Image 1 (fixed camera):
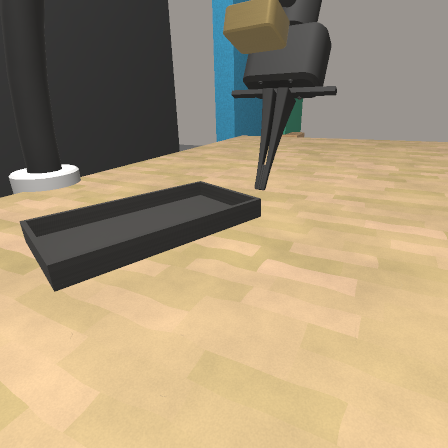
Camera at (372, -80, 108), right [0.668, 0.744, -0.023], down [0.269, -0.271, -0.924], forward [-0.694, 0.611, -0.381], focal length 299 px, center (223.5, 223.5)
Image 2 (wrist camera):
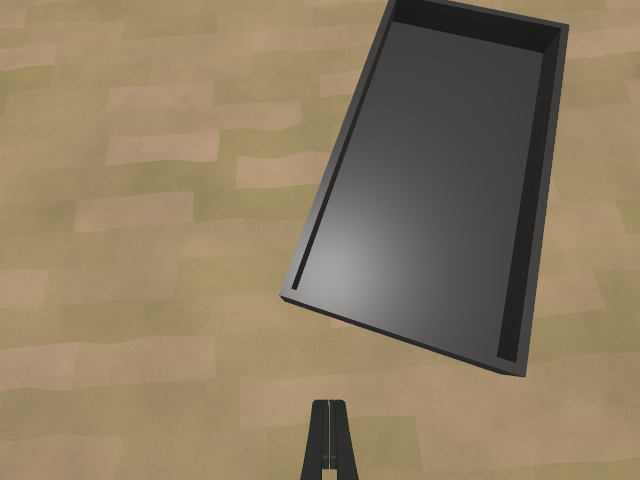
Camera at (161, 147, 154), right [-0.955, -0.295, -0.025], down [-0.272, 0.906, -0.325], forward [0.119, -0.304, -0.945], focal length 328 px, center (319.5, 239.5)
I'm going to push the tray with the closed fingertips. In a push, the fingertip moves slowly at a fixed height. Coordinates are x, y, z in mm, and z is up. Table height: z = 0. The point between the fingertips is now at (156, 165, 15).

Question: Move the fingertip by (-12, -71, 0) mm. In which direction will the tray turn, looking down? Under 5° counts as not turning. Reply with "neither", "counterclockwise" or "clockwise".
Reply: neither

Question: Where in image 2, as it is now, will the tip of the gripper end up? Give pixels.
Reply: (401, 243)

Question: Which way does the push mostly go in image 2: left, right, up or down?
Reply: up
